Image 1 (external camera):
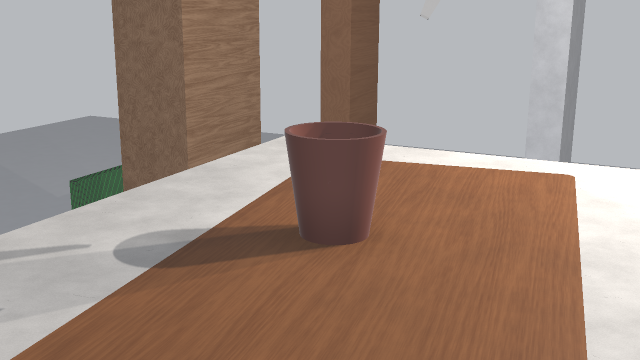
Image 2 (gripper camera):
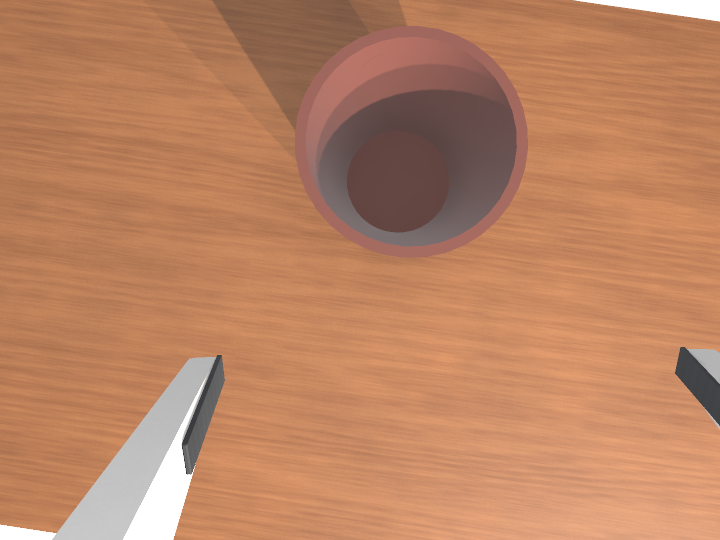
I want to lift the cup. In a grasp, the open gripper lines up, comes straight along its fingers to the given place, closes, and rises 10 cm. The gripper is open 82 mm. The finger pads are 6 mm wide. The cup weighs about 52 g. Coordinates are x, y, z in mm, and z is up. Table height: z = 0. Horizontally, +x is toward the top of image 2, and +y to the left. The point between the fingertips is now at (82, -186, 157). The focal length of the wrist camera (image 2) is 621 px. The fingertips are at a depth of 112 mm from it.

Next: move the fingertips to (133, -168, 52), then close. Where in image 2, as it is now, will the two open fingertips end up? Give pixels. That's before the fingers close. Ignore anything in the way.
(240, 184) and (473, 180)

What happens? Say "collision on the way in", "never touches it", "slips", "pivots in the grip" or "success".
collision on the way in
